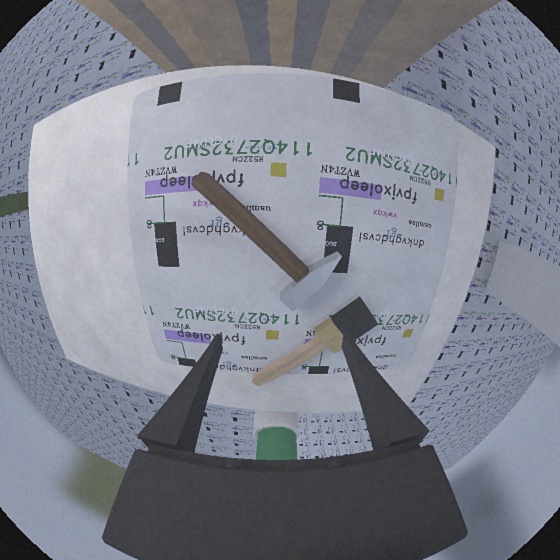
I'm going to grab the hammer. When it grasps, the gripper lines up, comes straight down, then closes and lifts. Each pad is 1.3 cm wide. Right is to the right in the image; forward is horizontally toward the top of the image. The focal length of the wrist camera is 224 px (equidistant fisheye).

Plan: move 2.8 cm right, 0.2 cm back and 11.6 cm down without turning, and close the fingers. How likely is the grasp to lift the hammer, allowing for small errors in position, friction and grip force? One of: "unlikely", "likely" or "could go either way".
likely

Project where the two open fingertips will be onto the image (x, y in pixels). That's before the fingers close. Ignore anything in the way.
[271, 278] and [341, 277]
